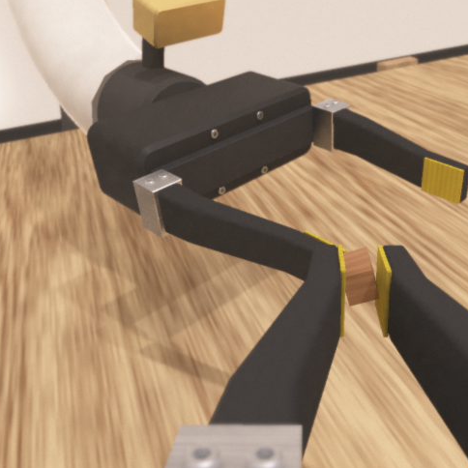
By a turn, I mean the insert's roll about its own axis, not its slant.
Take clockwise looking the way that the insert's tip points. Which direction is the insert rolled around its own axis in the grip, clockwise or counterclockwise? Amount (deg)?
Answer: 17 degrees counterclockwise
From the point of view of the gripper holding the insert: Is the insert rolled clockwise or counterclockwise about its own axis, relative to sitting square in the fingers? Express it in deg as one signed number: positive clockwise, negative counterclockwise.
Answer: -17
